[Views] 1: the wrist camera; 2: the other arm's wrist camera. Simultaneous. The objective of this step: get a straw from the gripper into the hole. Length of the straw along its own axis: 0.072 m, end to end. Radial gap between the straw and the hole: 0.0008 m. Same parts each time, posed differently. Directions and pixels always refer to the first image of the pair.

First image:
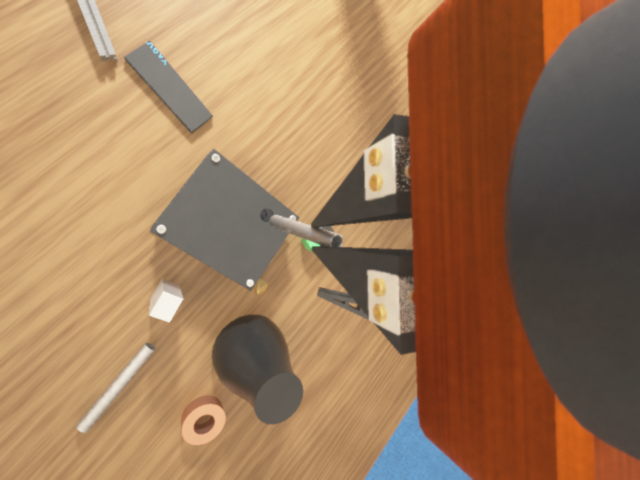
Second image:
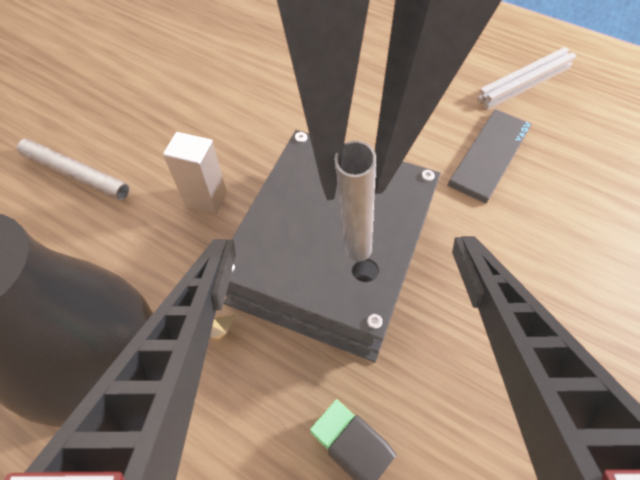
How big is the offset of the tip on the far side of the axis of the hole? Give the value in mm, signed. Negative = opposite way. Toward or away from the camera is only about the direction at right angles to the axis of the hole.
0.5
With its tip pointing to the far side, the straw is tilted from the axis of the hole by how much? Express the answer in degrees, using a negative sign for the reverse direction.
-11
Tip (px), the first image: [275, 221]
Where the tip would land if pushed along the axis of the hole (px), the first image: [266, 220]

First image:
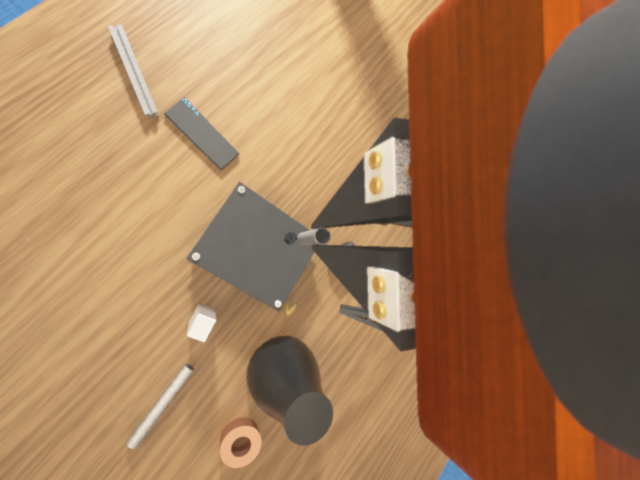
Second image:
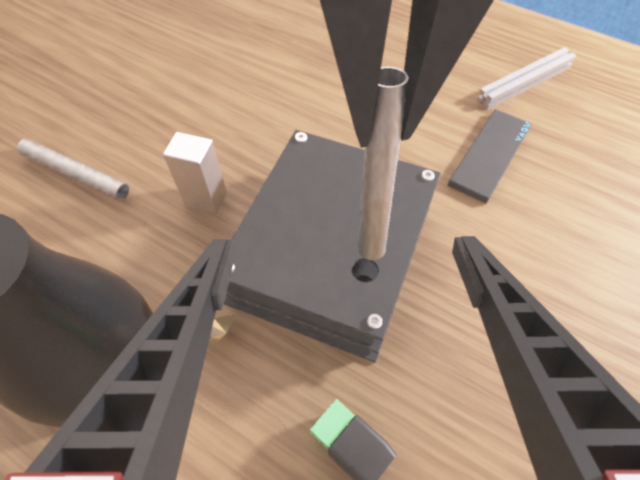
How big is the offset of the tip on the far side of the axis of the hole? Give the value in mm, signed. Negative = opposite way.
3.9
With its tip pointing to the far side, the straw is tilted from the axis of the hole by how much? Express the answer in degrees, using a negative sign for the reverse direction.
10
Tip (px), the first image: [303, 238]
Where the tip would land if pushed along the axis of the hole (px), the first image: [294, 238]

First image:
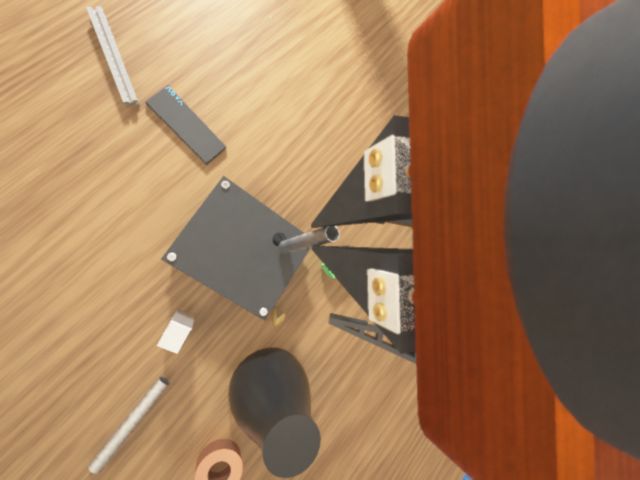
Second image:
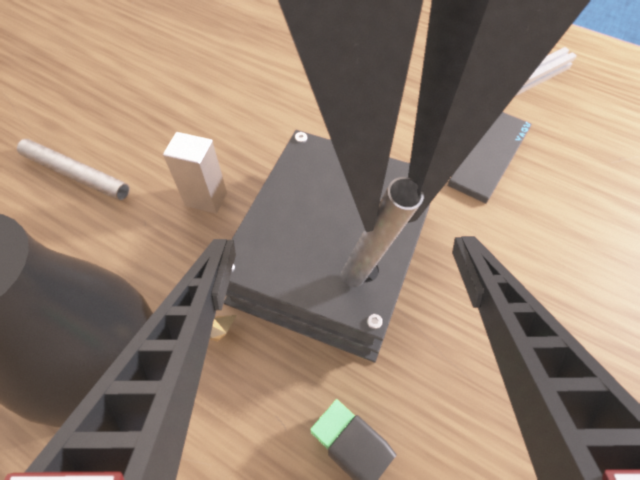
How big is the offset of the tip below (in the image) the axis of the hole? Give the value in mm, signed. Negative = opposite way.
6.4
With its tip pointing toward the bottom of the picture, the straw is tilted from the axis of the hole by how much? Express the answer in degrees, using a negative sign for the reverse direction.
7
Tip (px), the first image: [284, 247]
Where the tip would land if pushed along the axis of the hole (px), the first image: [283, 247]

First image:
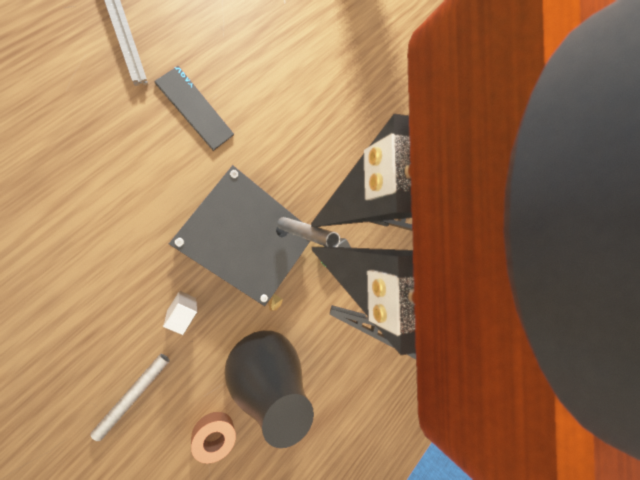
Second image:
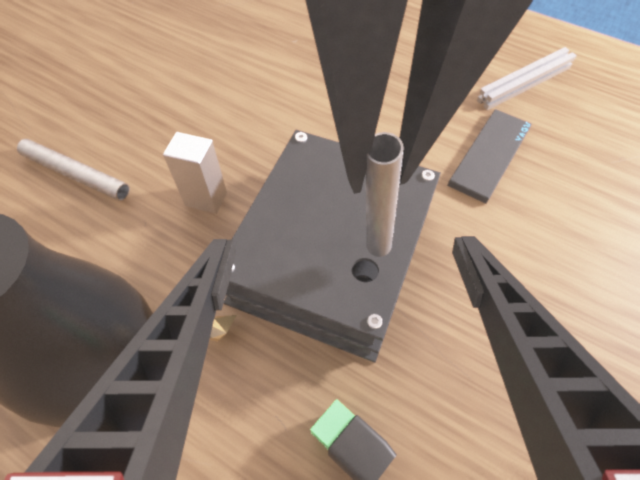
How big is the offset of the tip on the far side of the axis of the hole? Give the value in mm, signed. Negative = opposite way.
-4.1
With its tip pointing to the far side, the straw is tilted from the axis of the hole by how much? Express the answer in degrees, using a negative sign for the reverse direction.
-8
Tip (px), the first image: [283, 223]
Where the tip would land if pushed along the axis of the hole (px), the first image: [278, 223]

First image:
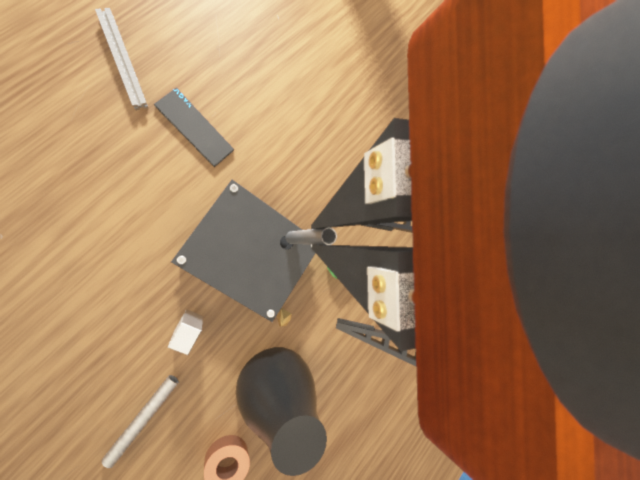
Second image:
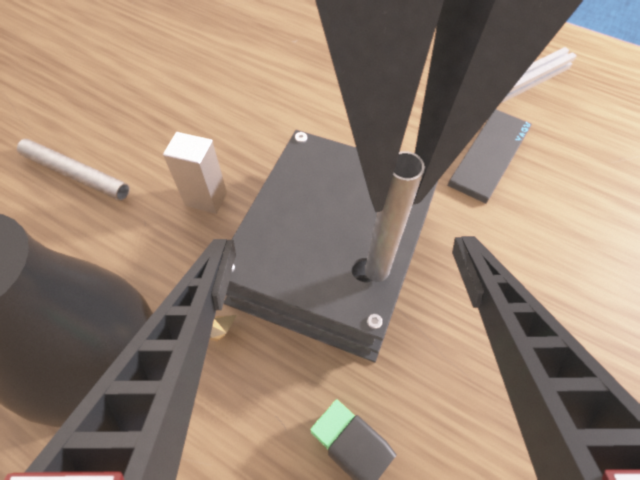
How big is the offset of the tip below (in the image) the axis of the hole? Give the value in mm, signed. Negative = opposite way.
-4.1
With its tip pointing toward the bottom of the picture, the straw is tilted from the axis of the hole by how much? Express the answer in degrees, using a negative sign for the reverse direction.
0
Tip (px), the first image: [291, 237]
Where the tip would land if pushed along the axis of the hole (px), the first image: [290, 237]

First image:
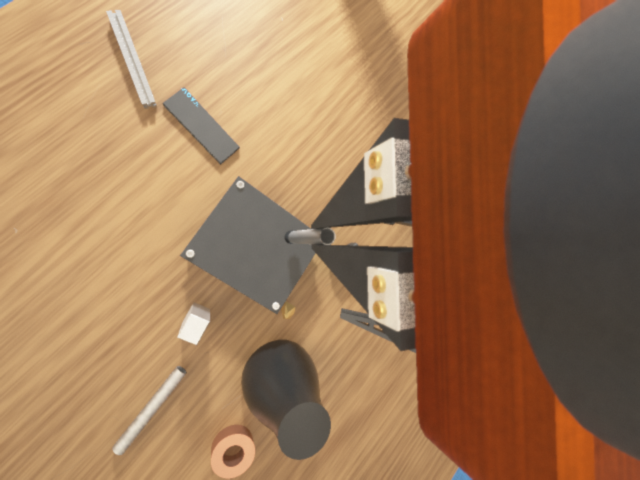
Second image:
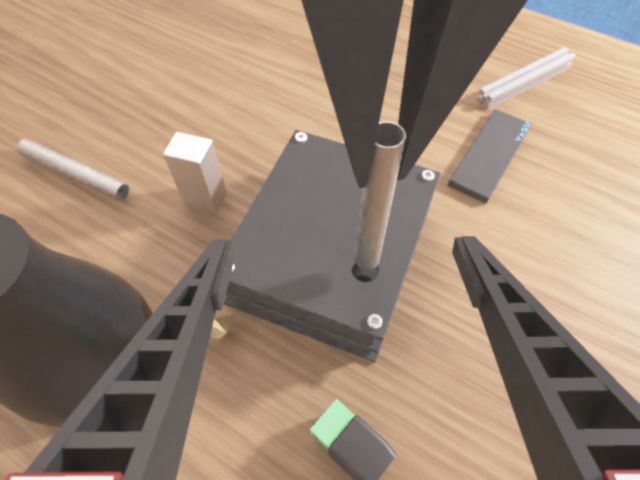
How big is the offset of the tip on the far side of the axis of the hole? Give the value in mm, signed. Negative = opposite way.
0.0
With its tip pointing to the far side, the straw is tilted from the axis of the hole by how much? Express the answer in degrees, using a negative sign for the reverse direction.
0
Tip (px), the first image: [294, 237]
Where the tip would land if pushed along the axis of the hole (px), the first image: [291, 237]
